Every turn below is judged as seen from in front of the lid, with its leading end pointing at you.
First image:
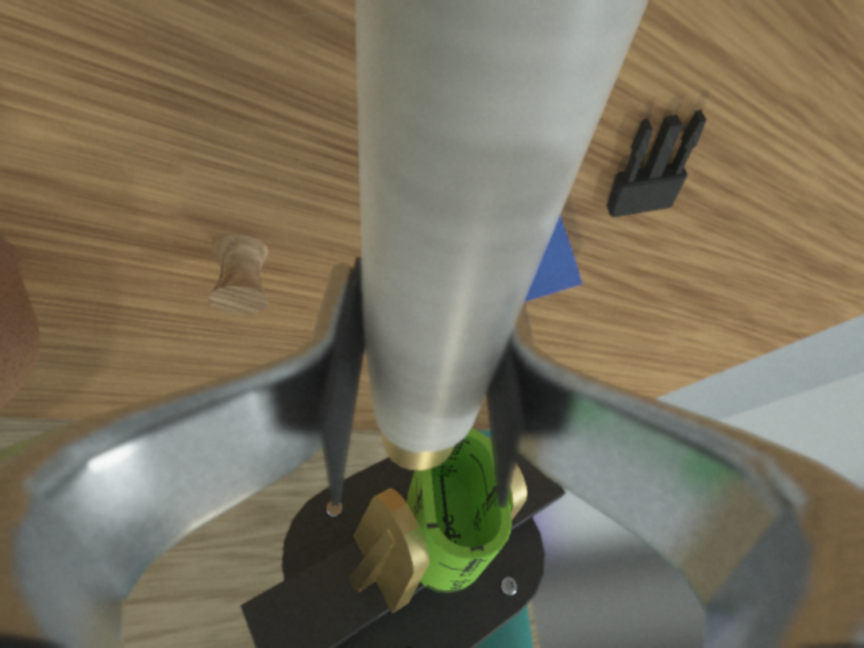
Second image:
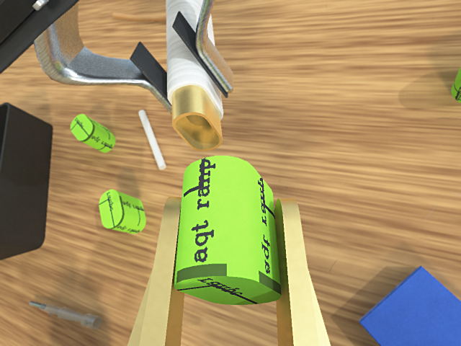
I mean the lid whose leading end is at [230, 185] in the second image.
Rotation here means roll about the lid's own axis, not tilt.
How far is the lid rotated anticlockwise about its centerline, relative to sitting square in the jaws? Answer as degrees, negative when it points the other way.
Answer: -27
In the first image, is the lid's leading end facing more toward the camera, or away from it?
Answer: Toward
